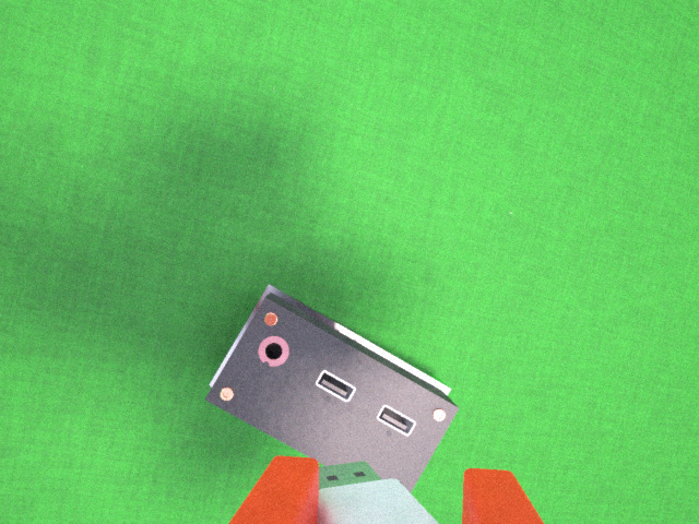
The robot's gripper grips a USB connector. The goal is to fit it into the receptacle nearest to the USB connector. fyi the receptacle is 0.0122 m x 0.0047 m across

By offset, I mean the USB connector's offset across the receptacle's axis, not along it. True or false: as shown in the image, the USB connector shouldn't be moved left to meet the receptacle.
True
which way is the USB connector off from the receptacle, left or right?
left
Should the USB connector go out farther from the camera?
Yes
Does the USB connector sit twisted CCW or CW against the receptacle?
It sits twisted 29.9° CCW.
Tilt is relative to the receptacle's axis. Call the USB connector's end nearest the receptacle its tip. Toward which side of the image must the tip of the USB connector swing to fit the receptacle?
Right
